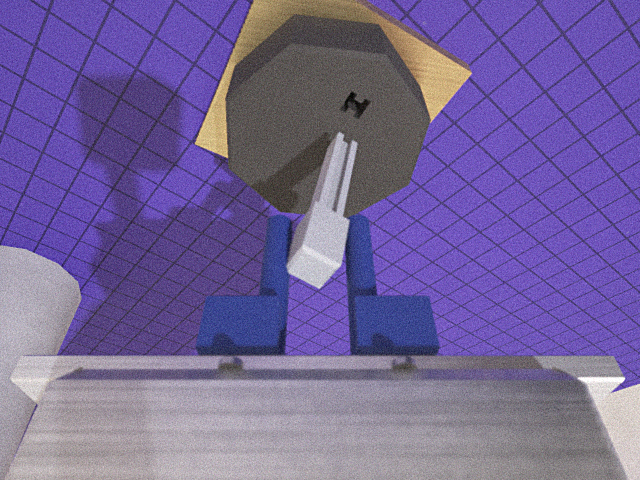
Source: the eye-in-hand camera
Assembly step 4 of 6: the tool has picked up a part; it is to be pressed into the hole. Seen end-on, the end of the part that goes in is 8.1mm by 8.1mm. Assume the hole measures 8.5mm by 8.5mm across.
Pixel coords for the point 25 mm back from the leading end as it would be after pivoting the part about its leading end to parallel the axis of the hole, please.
[345, 188]

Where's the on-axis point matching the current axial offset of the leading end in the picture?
[356, 121]

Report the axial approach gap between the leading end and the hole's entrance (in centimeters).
1.11

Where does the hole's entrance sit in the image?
[355, 105]

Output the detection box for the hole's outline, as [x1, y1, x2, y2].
[340, 92, 370, 118]

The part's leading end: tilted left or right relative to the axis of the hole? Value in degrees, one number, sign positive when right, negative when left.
9

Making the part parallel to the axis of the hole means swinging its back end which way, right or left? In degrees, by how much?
9° right

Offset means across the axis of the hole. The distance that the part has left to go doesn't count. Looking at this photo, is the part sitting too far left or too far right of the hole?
It's sitting too far left.

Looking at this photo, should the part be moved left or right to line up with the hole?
It should be moved right.

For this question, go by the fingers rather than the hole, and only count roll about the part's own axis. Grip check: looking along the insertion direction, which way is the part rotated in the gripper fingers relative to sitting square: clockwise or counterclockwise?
Clockwise

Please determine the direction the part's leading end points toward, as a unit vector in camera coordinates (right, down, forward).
[0.16, -0.65, 0.74]

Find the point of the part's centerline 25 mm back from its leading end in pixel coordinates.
[333, 182]

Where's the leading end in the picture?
[342, 145]

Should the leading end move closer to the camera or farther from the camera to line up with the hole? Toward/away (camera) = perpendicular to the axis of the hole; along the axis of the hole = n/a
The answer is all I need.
closer

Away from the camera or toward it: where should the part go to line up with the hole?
Toward it

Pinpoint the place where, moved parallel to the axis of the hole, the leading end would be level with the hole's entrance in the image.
[341, 128]

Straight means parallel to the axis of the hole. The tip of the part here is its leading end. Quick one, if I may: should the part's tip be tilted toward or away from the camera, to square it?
Toward

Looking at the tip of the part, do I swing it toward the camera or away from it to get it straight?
Toward
